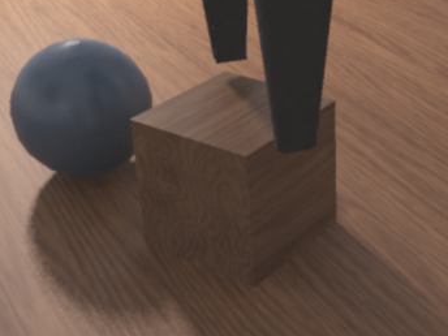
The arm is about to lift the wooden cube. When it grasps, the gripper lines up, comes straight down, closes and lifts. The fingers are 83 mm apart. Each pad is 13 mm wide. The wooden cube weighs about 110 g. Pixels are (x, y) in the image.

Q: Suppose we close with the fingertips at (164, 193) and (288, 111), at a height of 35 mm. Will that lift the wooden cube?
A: Yes
